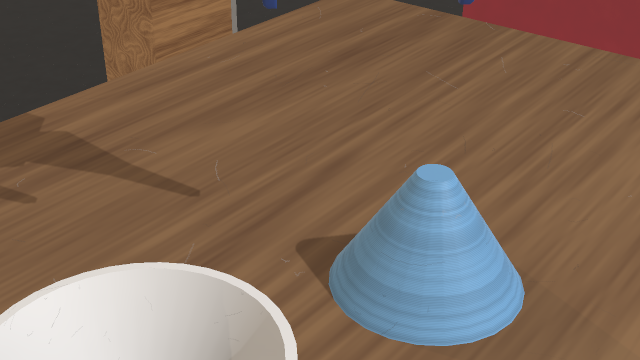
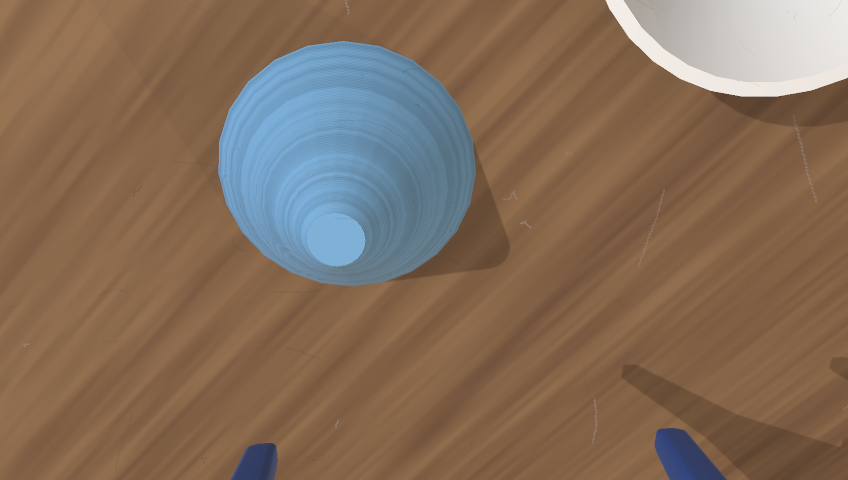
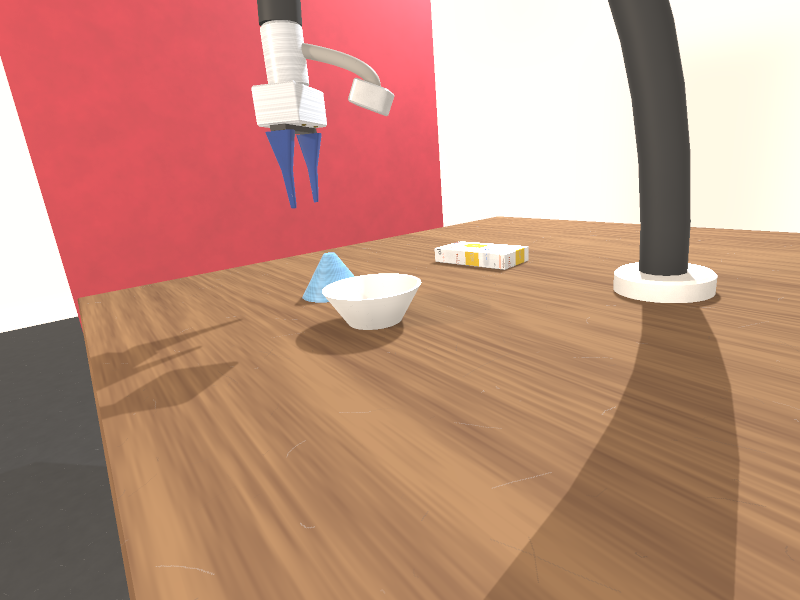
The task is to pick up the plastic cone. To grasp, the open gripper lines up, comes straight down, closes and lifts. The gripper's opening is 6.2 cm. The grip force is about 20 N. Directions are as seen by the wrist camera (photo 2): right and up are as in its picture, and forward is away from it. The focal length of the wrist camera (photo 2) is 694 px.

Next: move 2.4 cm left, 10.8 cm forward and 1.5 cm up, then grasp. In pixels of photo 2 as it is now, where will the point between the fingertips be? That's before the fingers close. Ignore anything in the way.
(370, 300)

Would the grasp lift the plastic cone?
No
